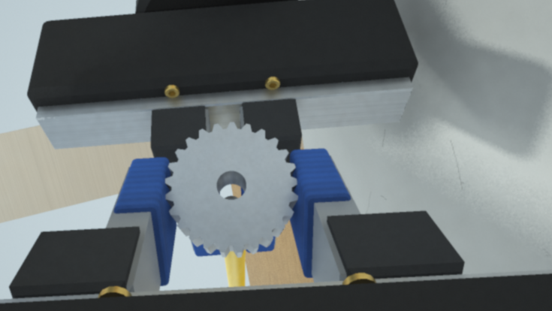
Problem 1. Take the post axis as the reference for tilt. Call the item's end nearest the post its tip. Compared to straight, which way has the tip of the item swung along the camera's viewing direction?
Away from the camera
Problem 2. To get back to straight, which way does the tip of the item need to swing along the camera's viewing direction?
Toward the camera
